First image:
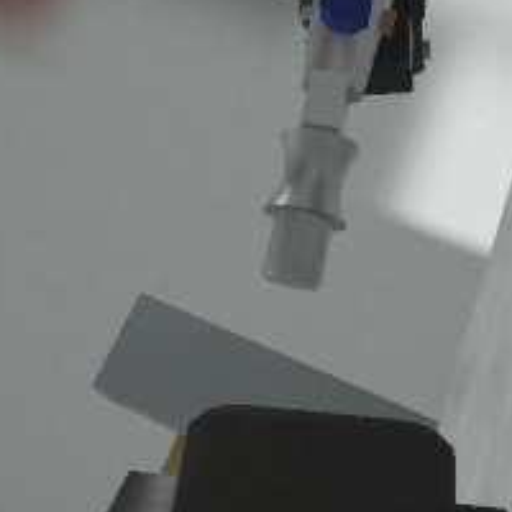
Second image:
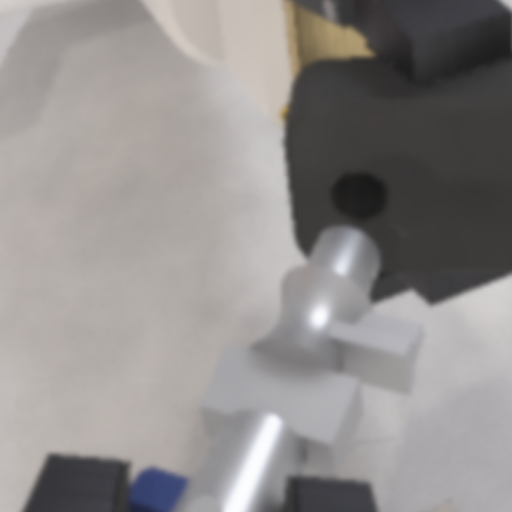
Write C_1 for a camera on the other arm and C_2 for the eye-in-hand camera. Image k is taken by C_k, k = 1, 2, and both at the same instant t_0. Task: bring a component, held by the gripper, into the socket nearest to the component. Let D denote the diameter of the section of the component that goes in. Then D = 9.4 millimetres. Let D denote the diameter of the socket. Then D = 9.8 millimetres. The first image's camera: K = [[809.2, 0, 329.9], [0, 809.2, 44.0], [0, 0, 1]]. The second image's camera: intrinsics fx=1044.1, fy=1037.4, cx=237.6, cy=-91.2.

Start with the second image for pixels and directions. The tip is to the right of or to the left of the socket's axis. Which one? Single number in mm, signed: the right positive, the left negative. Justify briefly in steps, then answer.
Tip at [349, 249], socket at [359, 197]
Gap along the axis ≈ 21.9 mm
Pushed straight in, it lands at [353, 162]
Its miss has a component of 6.9 px to the left
Scale that way ≈ 6.05 px/mm
Offset = 6.9 / 6.05 = 1.1 mm
So: -1.1
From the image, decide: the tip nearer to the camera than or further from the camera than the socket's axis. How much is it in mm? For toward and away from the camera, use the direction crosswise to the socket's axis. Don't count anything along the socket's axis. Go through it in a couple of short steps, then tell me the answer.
The second image: tip at [349, 249], socket at [359, 197]
The first image: tip at [290, 282], socket at [324, 439]
Let g be the gap along the axis, d the offset away from the second image's camera, and s the offset to the right in the second image
s ≈ -1.1 mm
In the second image it looks 7.4 mm out along the axis: 0.6 g + 0.8 d = 7.4
In the first image it looks 21.1 mm out along the axis: 0.96 g + 0.03 d - 0.29 s = 21.1
Solving: g = 21.9 mm, d = -7.2 mm
So: 7.2 mm nearer
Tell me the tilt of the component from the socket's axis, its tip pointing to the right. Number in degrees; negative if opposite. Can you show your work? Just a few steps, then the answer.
Tip at [349, 249]
30 mm back along its center line: [273, 424]
If it were straight, that would be at [343, 415]
The difference has a component of 70.4 px to the left
At about 8.28 px/mm, that's 70.4 / 8.28 = 8.5 mm
Its tail end leans asin(8.5 / 30) = 16° that way, so its tip points to the right
So: +16
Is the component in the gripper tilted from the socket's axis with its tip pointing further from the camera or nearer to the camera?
nearer
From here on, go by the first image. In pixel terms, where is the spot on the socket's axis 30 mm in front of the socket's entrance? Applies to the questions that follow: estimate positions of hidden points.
[340, 241]
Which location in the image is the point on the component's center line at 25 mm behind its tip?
[323, 131]
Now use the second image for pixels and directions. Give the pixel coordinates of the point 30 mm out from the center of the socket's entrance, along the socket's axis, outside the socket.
[355, 328]
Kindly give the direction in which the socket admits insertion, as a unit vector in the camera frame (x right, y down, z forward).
[0.13, -0.36, 0.92]
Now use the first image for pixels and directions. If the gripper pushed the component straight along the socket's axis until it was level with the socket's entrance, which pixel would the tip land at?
[272, 433]
